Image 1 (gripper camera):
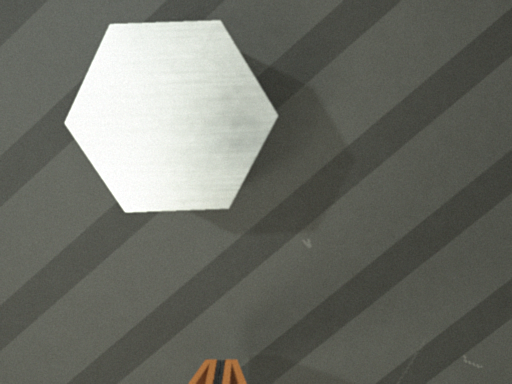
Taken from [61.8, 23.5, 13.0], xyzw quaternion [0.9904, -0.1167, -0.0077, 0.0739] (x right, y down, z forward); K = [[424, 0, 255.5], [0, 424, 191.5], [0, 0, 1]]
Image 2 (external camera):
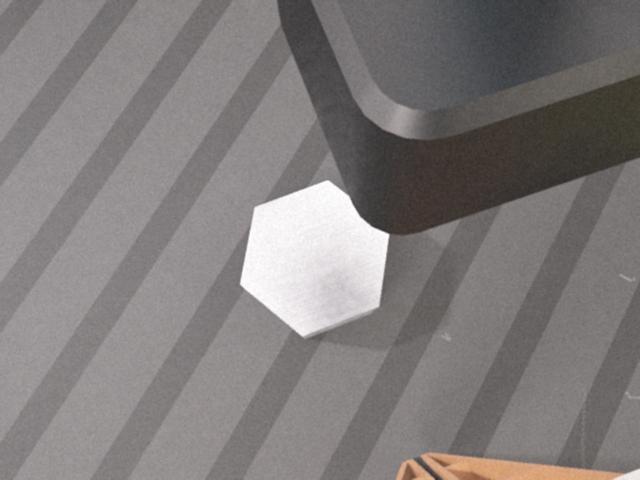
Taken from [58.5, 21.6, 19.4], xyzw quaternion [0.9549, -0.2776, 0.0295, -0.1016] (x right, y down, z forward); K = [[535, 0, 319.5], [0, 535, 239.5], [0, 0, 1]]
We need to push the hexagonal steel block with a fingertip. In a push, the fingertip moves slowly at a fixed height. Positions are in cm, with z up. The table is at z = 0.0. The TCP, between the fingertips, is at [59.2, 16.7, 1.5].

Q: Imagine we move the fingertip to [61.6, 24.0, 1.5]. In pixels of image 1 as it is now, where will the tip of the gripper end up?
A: [243, 113]

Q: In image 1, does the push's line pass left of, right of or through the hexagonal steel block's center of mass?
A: Right of it

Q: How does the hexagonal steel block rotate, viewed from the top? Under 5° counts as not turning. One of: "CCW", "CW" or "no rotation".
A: CCW
